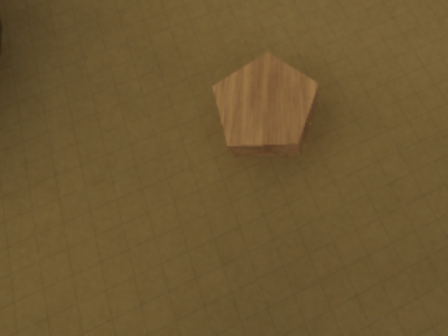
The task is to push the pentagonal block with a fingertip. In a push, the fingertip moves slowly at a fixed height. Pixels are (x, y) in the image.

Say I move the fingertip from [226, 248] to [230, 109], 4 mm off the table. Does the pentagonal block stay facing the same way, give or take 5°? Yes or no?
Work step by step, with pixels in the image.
In the image, it goes mostly up.
The center of mass is at [267, 107].
The push's line passes left of the center of mass.
Pushing up, left of the center of mass, turns it clockwise.
Answer: No
